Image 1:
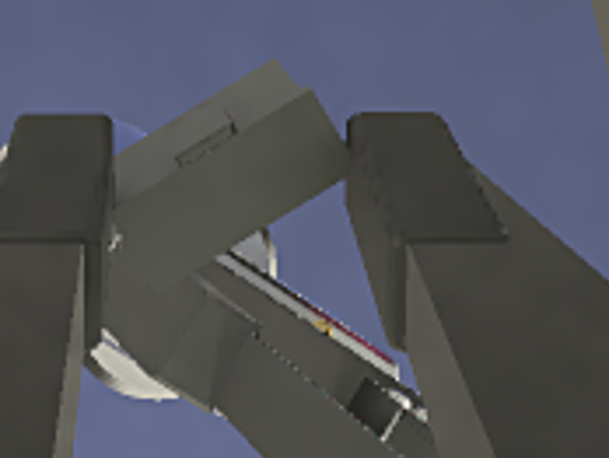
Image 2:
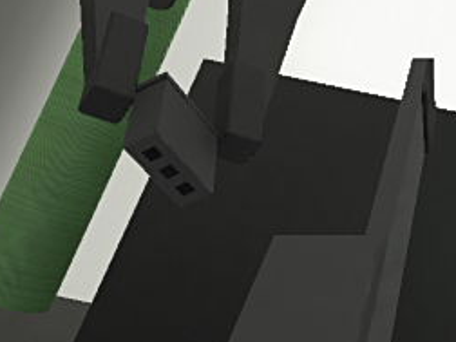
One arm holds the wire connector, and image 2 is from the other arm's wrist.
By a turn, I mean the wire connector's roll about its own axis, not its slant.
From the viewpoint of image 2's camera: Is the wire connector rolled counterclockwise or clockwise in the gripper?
clockwise
